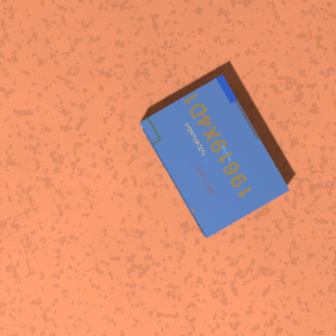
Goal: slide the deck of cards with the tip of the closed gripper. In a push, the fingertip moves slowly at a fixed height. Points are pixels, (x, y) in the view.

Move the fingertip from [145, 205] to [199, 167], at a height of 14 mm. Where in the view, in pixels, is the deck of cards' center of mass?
[213, 156]

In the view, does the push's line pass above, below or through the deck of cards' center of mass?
Through it

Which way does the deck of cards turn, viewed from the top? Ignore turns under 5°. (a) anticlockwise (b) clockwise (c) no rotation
c
